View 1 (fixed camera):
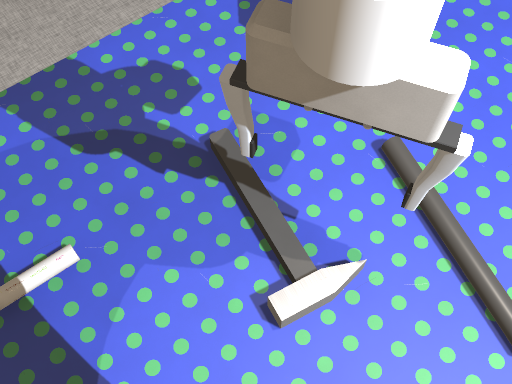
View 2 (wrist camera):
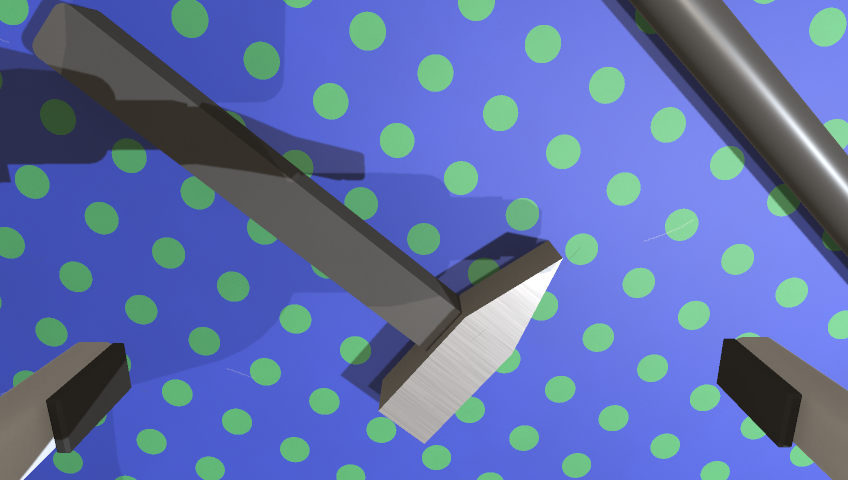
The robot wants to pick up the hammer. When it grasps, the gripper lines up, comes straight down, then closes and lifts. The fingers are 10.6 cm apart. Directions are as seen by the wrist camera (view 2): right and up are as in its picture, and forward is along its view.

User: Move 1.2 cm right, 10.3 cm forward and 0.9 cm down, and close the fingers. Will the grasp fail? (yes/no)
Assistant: no
